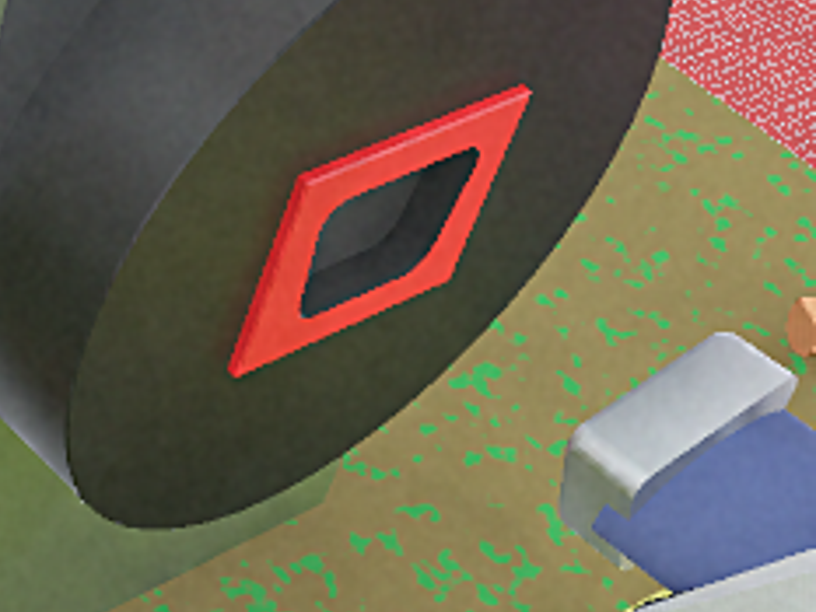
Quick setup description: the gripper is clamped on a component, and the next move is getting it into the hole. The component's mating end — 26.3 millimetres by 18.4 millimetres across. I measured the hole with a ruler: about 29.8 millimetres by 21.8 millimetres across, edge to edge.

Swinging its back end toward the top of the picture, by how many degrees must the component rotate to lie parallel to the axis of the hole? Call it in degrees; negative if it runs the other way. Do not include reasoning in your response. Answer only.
-2

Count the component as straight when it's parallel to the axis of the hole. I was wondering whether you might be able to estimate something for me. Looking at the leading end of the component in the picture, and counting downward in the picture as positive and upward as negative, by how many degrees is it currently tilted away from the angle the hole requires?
+2°

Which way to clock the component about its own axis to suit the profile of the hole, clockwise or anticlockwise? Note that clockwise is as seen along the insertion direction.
Clockwise

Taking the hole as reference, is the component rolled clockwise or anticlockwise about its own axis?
Anticlockwise

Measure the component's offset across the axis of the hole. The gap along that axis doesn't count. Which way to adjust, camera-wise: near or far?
Far.

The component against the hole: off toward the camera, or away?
toward the camera
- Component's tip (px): (633,428)
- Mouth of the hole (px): (384,235)
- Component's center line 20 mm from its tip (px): (783,539)
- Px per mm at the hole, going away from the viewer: 3.2
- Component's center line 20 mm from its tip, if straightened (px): (779,546)
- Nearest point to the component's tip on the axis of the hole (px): (658,460)
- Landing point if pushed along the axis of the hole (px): (348,196)
